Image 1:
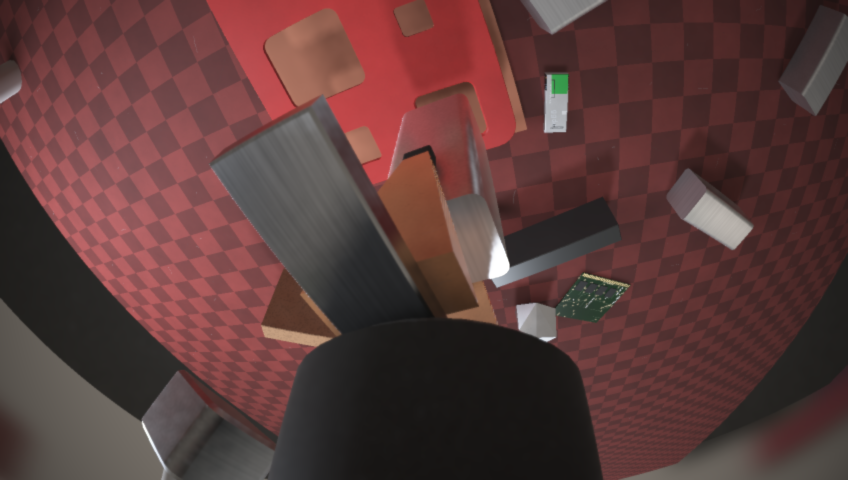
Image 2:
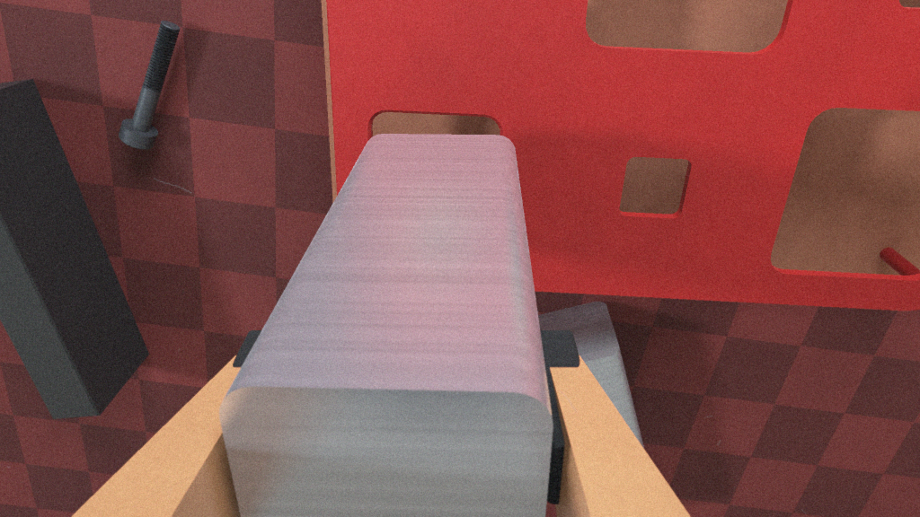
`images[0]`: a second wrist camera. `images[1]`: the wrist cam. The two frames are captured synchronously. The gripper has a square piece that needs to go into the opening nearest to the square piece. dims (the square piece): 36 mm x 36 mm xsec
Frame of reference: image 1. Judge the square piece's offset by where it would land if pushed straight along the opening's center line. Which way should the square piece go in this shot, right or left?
It should go right.
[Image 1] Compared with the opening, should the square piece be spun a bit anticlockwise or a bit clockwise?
clockwise
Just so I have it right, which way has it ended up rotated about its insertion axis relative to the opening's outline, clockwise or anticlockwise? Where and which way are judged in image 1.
Anticlockwise
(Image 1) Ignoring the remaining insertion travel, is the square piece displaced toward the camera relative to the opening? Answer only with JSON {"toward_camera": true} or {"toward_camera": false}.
{"toward_camera": true}
